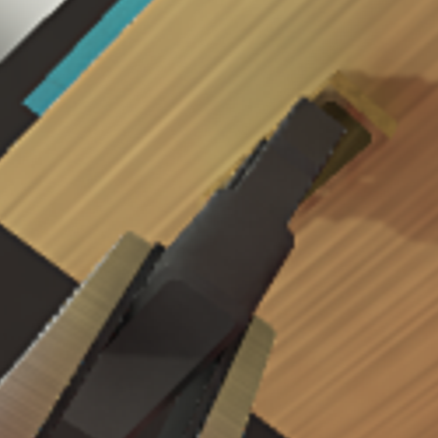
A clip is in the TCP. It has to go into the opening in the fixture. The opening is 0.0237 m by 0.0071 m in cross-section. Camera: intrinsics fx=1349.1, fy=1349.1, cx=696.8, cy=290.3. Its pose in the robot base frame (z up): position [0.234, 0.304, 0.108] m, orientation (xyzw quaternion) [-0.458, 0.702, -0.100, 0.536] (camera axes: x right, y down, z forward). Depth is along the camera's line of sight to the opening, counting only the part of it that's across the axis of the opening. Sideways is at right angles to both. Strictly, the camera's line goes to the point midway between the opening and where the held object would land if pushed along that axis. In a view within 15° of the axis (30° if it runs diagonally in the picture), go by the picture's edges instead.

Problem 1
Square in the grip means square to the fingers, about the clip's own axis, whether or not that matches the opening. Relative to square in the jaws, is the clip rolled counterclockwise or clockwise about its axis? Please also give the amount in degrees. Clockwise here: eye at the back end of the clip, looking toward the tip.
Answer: counterclockwise, 0.1°
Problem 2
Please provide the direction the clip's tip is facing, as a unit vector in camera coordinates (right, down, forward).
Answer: [0.10, -0.59, 0.80]
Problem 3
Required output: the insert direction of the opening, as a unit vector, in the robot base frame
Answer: [1.00, -0.07, 0.00]
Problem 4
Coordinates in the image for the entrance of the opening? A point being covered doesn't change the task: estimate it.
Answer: [290, 174]
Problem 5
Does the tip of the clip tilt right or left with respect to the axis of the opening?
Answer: right
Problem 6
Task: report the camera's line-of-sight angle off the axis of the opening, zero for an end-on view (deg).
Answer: 35.3°
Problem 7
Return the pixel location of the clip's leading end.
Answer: [277, 164]
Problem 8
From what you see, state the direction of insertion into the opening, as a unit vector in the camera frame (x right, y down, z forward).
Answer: [0.04, -0.57, 0.82]
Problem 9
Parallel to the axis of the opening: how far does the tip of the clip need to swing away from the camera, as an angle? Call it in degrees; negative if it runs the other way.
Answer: 3.0
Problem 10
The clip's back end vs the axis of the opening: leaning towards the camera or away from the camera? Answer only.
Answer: away
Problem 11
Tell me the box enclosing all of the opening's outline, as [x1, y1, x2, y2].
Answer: [208, 97, 376, 245]
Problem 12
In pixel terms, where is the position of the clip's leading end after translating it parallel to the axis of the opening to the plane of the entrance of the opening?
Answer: [279, 160]
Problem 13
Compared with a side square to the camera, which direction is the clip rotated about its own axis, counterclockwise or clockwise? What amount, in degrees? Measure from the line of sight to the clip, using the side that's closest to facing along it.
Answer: clockwise, 6.6°
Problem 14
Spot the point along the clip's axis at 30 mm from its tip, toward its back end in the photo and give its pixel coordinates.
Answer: [175, 315]
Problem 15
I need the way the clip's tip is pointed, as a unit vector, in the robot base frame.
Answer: [0.99, -0.12, -0.02]
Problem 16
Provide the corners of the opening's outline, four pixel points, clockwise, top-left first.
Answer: [208, 208], [330, 97], [376, 138], [253, 245]
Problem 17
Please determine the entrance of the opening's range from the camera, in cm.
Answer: 17.1 cm
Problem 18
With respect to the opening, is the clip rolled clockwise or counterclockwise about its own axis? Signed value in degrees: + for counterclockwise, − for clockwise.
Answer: 4.6
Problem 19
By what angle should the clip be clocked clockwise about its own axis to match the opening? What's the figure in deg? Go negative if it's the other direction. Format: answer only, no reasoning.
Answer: 4.6
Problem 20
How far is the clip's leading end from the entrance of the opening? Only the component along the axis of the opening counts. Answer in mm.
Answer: 1 mm
